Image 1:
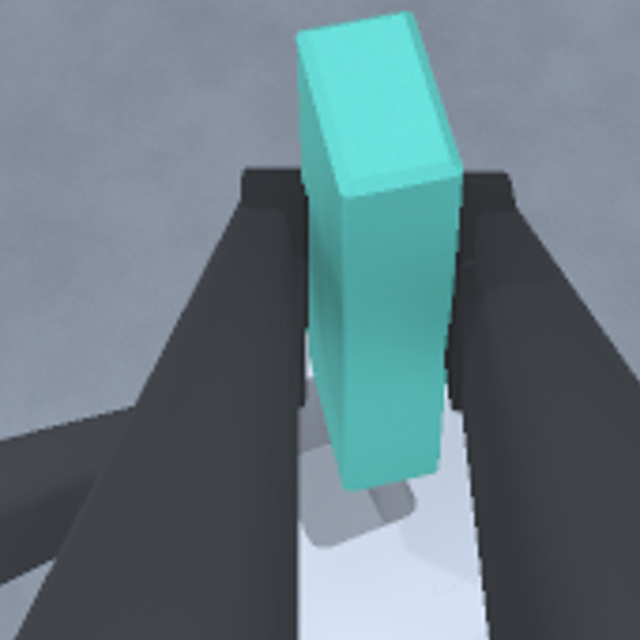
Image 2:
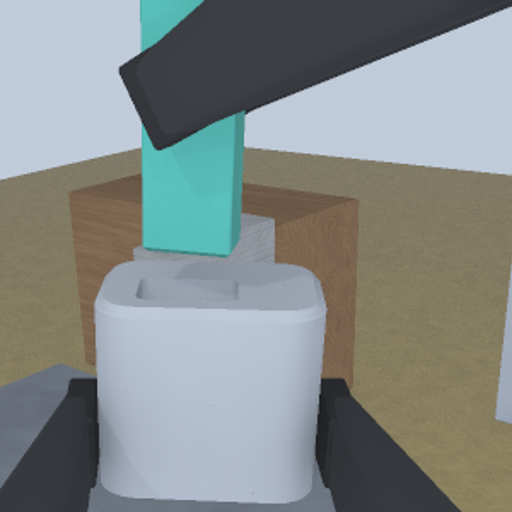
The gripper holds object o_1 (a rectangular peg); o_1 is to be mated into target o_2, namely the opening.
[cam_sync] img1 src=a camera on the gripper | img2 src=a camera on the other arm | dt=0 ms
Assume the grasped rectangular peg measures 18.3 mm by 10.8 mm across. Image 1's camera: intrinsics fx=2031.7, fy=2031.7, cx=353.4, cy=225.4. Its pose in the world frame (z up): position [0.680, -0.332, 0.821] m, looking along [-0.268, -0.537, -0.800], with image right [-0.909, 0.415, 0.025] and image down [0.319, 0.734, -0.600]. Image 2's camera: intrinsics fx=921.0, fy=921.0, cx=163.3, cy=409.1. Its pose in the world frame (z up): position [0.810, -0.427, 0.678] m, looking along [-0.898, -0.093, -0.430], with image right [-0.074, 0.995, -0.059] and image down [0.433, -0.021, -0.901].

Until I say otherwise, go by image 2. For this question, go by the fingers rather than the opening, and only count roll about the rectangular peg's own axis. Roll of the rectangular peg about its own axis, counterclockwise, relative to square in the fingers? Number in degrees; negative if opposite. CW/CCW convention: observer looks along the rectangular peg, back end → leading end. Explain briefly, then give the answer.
Across its leading end, its midline runs from [153, 244] to [231, 251]
Square in the fingers, that would run from [156, 241] to [228, 253]
So it's rolled about 13° counterclockwise
Answer: 13
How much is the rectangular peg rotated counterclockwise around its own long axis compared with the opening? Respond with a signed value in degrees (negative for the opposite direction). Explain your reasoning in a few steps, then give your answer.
Across its leading end, its midline runs from [153, 244] to [231, 251]
Matched to the opening, that would run from [151, 246] to [232, 248]
So it's rolled about 11° clockwise
Answer: -11
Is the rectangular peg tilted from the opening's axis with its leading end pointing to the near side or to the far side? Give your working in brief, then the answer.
If it were straight, the rectangular peg would be seen about 74° from end-on
It's seen about 71° from end-on
Its back end leans 74 - 71 = 3° to the near side, so its leading end points to the far side
Answer: far side
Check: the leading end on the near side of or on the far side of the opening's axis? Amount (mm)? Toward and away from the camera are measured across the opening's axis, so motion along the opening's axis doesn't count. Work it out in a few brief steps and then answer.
Image 2: leading end at [191, 247], opening at [188, 289]
Image 1: leading end at [372, 414], opening at [331, 456]
Let g be the gap along the axis, d the offset away from image 2's camera, and s the offset to the right in image 2
s ≈ 0.7 mm
In image 2 it looks 8.6 mm out along the axis: 0.95 g + 0.33 d = 8.6
In image 1 it looks 4.2 mm across the axis (right is positive): 0.86 d + 0.5 s = 4.2
Solving: g = 7.5 mm, d = 4.5 mm
Answer: far side, 4.5 mm
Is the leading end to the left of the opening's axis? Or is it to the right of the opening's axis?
right
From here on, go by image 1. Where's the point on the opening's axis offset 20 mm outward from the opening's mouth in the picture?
[337, 370]
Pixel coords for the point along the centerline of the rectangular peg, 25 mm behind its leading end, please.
[374, 302]
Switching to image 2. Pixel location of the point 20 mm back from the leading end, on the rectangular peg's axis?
[193, 149]
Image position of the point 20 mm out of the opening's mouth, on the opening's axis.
[189, 192]
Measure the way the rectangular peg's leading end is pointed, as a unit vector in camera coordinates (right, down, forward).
[0.00, 0.87, 0.49]
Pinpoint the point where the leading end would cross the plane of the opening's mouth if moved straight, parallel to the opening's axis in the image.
[191, 282]
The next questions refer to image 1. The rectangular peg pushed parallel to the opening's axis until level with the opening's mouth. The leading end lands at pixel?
[369, 445]
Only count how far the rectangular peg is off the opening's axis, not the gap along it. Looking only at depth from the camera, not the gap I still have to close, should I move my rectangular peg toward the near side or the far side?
Toward the near side.
